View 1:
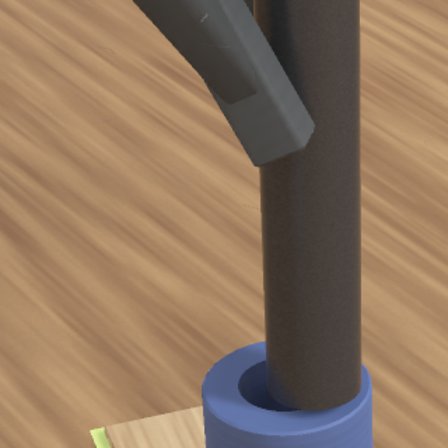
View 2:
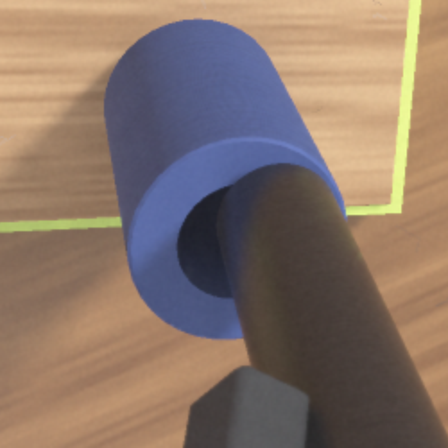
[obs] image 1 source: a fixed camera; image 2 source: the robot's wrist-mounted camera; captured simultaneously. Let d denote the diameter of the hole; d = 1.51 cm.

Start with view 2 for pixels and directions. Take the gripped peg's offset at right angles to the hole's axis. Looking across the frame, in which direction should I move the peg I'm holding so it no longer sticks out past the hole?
To the left.
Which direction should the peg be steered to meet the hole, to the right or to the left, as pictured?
It should be steered to the left.
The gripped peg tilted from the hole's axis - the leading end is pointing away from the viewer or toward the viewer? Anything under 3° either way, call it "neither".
neither
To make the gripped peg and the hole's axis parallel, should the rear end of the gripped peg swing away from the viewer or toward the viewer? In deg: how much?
2° away
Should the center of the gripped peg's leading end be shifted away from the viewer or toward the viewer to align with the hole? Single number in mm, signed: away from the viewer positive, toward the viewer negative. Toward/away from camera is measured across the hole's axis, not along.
1.5
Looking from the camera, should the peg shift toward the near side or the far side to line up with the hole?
Far side
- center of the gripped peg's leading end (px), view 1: (314, 384)
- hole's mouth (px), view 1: (286, 383)
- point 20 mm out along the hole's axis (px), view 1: (281, 272)
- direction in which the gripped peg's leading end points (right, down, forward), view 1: [0.02, 0.86, 0.51]
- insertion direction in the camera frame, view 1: [0.03, 0.84, 0.53]
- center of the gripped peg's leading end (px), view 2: (277, 220)
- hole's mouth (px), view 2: (240, 241)
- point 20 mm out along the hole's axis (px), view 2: (269, 328)
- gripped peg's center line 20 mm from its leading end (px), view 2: (307, 301)
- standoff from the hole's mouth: 1.5 mm
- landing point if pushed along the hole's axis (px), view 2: (275, 214)
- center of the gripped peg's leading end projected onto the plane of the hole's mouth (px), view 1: (314, 393)
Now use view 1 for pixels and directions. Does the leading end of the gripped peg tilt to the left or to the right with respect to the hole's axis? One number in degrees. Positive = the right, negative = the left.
-1
